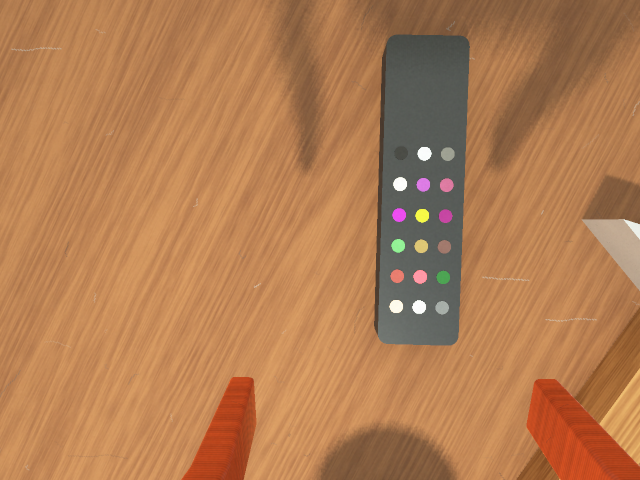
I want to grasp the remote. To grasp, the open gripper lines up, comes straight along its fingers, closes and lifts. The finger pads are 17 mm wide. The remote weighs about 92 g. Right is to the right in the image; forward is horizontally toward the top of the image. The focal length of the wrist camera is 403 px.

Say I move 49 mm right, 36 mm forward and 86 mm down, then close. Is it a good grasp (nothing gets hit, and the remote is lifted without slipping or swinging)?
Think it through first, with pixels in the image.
Open fingertips: (384, 255) and (544, 255)
Their height above the table: 28 mm
Way in: clear.
Between the pads: nothing. They close 9 mm short of it.
Answer: No.
